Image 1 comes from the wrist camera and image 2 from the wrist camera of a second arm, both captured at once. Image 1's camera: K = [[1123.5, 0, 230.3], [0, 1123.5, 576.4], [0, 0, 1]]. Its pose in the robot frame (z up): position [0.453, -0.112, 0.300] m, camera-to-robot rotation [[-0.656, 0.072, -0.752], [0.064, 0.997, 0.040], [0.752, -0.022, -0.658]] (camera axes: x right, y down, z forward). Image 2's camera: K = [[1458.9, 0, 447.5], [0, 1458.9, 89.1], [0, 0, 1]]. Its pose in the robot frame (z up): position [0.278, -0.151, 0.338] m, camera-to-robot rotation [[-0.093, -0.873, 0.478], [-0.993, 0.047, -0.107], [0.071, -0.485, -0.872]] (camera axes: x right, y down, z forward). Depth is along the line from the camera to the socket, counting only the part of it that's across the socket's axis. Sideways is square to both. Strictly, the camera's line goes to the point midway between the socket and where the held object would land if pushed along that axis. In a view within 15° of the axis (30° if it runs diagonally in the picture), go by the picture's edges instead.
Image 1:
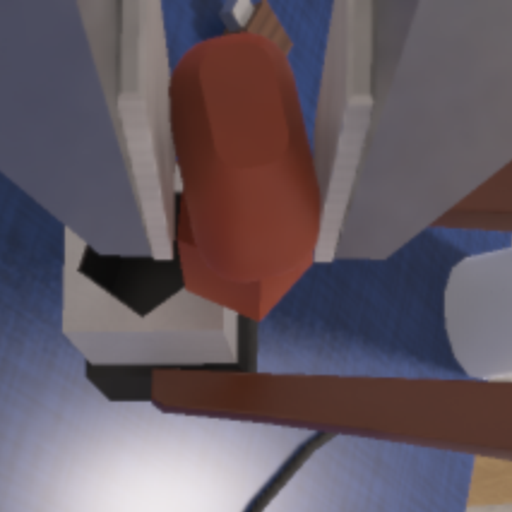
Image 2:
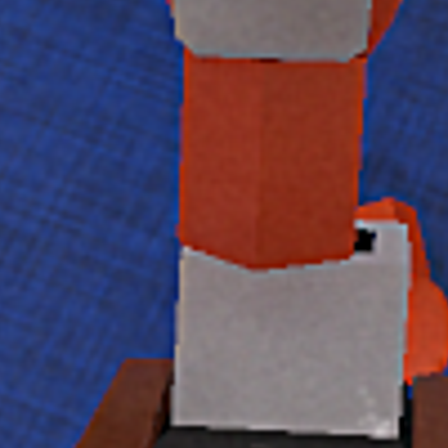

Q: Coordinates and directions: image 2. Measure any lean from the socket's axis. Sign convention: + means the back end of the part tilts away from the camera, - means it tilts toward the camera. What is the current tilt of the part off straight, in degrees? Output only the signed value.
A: -5
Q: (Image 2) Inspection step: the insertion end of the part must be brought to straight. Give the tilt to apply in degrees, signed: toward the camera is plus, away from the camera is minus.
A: 5°
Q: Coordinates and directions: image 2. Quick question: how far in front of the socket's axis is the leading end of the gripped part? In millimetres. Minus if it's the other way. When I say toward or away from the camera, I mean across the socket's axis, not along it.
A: 14.0
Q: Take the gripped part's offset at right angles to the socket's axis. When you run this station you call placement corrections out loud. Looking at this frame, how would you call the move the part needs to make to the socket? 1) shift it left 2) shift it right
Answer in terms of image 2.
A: 2
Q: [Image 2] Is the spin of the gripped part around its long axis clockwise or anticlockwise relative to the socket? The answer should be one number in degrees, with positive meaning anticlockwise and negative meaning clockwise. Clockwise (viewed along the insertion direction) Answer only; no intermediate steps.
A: 13
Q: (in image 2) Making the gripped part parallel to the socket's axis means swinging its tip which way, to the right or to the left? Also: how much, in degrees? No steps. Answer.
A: 0°
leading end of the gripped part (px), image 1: [244, 258]
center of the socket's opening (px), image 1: [144, 247]
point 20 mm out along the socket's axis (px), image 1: [113, 189]
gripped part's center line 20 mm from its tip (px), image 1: [244, 200]
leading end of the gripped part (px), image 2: [270, 244]
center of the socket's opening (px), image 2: [302, 236]
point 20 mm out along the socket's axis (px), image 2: [313, 53]
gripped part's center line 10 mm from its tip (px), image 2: [275, 146]
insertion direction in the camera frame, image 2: [-0.07, 0.99, 0.10]
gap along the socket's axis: 2.0 mm
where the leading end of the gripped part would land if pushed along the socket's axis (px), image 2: [268, 264]
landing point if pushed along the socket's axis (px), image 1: [246, 263]
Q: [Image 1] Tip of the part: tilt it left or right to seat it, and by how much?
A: Right by 5°
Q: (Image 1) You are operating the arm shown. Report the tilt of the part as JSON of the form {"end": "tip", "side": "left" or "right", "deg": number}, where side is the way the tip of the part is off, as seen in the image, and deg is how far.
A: {"end": "tip", "side": "left", "deg": 5}
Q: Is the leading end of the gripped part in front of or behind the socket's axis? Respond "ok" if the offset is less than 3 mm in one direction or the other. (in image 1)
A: in front
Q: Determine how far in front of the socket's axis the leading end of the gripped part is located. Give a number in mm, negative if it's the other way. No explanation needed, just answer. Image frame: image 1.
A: 7.7
